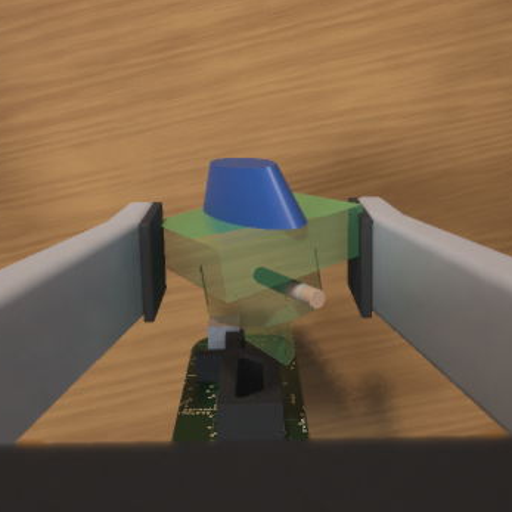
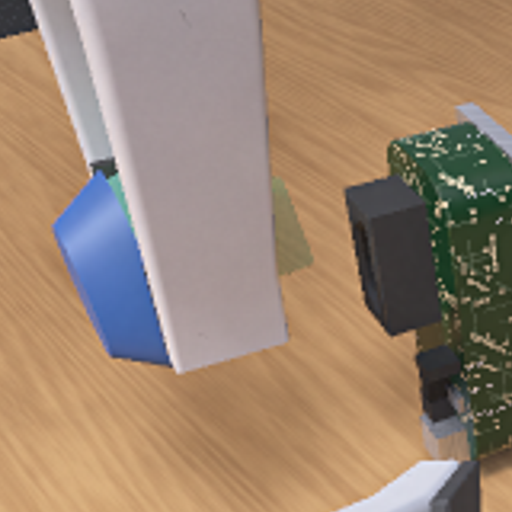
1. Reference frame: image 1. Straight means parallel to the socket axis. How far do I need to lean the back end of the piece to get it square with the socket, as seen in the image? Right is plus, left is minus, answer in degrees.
8°
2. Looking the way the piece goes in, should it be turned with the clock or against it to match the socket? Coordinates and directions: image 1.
With it
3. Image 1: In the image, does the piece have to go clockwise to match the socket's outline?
Yes.
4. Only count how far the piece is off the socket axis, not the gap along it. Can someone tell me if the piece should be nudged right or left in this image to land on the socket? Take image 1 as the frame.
It should be nudged left.
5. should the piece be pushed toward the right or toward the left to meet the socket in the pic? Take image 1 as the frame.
toward the left
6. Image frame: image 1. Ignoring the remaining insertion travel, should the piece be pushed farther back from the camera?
Yes.
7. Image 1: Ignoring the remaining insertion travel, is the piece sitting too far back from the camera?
No.
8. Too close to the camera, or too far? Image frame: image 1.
Too close.
